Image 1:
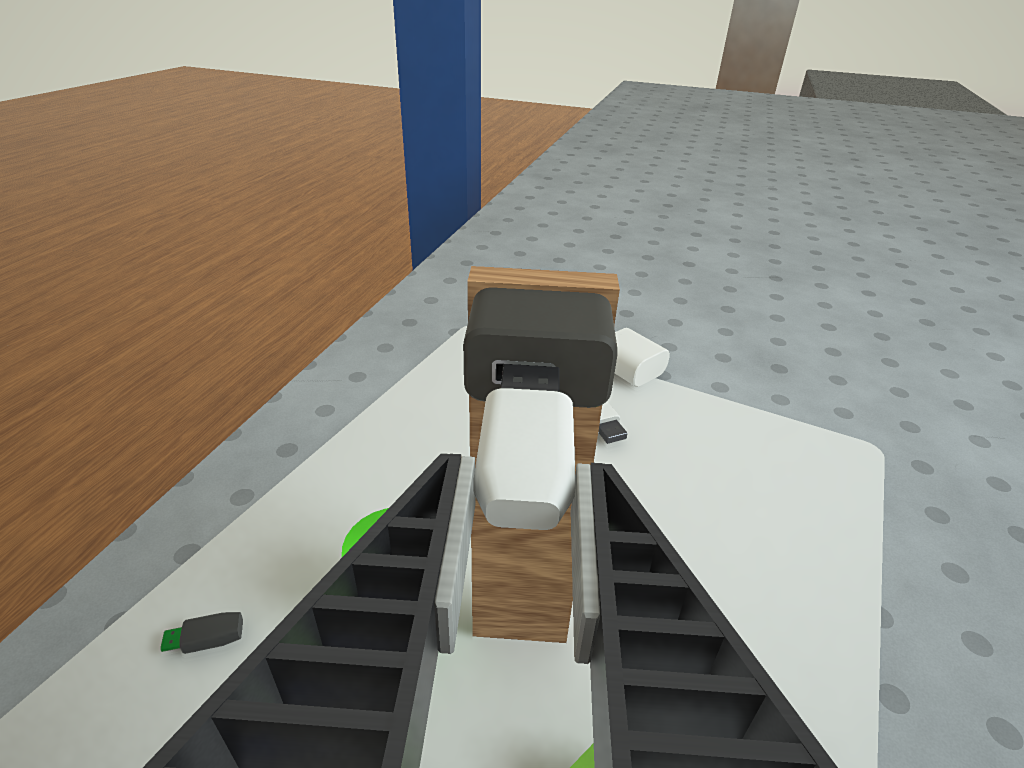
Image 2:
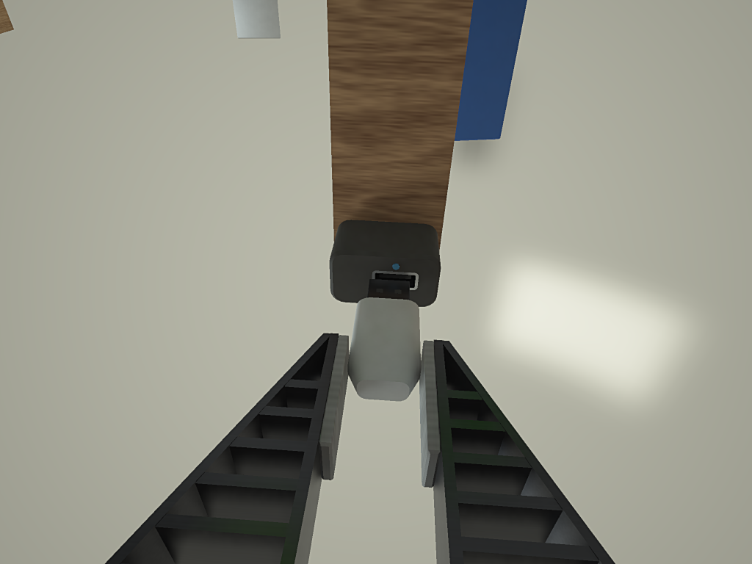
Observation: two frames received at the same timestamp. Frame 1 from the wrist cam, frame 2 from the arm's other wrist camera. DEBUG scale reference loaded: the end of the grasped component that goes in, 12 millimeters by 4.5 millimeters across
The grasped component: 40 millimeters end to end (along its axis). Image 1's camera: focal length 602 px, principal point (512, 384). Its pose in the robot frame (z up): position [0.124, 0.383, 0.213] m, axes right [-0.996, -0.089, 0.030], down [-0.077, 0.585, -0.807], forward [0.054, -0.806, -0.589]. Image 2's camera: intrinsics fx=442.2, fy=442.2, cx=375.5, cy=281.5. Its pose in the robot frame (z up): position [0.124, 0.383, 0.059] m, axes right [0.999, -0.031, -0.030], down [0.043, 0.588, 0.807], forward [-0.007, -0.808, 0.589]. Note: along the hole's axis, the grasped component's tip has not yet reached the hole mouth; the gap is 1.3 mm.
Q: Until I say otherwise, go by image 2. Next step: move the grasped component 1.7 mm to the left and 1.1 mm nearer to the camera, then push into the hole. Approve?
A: Not yet. That move goes the wrong way. Move the grasped component 1.7 mm to the right and 1.1 mm nearer to the camera. Then slide it straight in.
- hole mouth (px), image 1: (523, 373)
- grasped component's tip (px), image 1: (530, 373)
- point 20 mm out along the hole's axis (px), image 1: (518, 433)
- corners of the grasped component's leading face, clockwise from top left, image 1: (503, 363), (559, 366), (557, 383), (503, 380)
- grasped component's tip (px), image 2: (389, 285)
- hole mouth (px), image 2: (394, 280)
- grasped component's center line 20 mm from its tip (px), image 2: (386, 330)
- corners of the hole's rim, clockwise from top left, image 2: (374, 272), (415, 275), (414, 287), (374, 285)
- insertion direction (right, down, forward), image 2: [0.06, -0.59, 0.81]
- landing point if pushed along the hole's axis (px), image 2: (389, 283)
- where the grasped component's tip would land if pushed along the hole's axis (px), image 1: (531, 369)
